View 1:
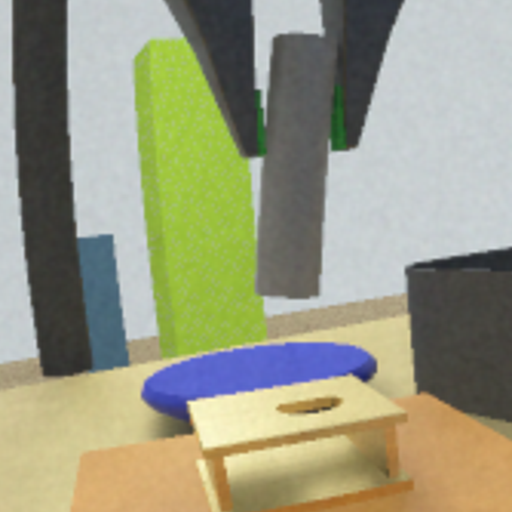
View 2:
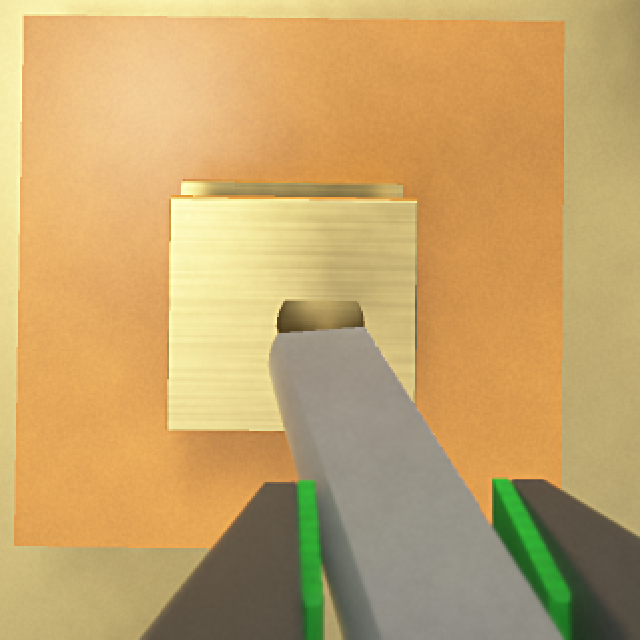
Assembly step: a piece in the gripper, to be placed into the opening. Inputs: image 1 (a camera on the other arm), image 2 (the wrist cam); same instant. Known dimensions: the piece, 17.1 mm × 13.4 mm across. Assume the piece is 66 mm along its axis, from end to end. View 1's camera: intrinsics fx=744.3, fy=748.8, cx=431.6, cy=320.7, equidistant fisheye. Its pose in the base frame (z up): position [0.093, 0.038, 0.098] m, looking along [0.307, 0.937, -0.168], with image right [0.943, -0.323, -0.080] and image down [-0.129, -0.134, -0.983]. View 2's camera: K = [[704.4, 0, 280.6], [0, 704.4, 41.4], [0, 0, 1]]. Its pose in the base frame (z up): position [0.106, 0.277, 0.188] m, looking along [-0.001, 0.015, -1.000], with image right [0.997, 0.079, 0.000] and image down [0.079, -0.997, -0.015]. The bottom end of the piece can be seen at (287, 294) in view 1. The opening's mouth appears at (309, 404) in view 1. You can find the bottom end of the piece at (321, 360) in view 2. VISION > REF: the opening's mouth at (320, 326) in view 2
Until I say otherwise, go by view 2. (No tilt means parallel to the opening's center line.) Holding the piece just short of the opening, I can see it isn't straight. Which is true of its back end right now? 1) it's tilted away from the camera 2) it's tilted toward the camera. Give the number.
1
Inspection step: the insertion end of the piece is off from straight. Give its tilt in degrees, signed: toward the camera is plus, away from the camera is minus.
3°
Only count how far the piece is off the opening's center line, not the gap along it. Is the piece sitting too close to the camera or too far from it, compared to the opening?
Too close
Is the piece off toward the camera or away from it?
toward
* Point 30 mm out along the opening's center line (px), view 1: (296, 289)
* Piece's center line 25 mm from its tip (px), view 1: (292, 196)
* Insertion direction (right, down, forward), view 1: [0.08, 0.98, 0.17]
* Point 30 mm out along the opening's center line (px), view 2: (331, 401)
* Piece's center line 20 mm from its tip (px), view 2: (353, 432)
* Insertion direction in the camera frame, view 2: [0.00, 0.01, 1.00]
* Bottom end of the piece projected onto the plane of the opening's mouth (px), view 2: (313, 298)
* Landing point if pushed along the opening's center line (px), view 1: (299, 400)
